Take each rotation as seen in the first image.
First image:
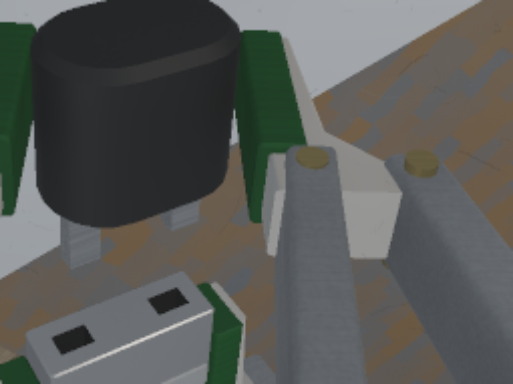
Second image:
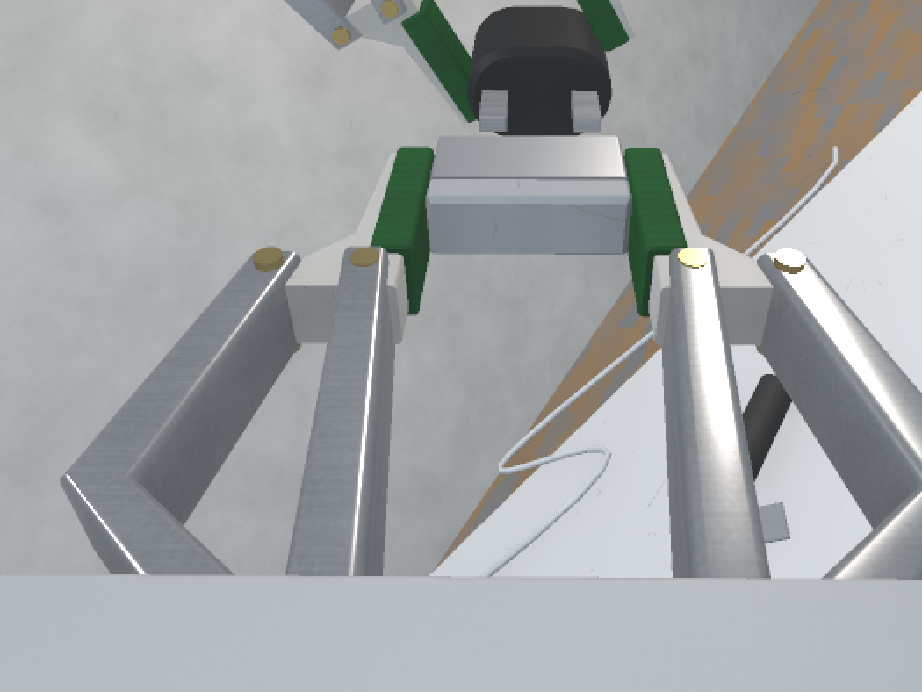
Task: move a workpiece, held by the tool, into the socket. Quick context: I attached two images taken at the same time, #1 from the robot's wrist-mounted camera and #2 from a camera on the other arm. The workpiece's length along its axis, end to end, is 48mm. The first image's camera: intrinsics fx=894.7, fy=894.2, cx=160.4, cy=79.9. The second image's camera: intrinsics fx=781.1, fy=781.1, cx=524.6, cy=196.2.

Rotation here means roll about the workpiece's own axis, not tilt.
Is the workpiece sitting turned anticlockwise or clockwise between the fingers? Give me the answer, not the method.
anticlockwise
